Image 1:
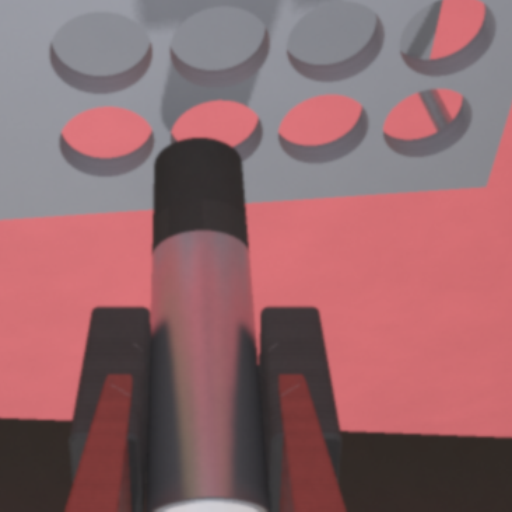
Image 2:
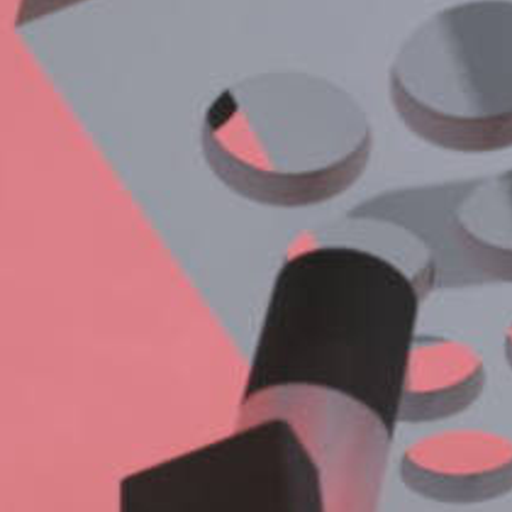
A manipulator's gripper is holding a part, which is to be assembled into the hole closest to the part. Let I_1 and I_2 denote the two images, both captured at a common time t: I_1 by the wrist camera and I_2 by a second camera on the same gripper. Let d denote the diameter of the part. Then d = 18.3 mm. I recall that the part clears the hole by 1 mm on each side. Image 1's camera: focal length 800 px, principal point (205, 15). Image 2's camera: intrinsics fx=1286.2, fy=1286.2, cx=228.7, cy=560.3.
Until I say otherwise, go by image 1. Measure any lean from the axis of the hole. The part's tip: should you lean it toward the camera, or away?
away
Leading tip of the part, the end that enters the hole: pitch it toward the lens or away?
Away
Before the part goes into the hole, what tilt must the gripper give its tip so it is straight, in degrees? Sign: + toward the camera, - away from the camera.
-6°
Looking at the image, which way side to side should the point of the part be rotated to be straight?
Left
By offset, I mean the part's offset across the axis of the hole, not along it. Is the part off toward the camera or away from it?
toward
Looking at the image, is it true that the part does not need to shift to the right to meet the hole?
No
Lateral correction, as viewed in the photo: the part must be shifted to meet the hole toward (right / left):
Right
